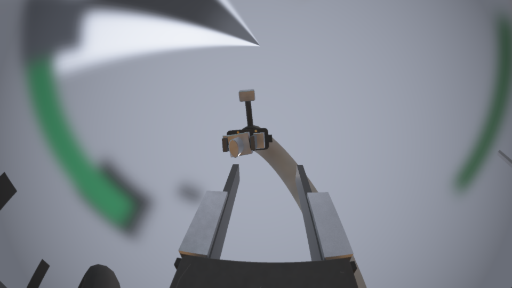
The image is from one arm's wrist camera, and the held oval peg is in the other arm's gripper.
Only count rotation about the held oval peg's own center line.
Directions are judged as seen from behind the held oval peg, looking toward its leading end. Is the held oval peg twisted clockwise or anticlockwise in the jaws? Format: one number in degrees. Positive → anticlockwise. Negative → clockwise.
-6
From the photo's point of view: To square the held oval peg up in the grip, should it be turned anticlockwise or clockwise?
Clockwise
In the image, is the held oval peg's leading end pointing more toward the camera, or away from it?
Toward
